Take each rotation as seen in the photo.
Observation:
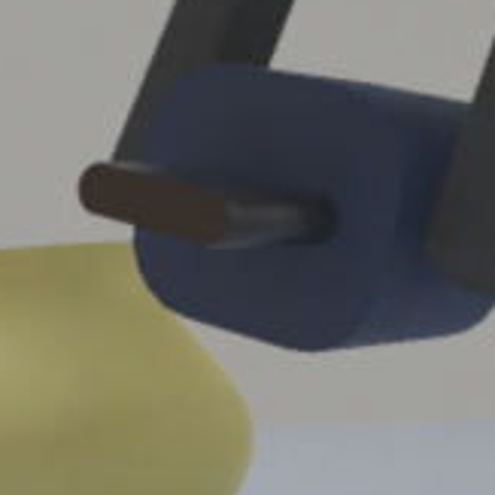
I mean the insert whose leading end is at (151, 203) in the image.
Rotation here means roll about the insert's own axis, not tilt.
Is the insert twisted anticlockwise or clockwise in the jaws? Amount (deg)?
3° clockwise
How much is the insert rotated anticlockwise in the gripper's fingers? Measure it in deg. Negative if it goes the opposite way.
-3
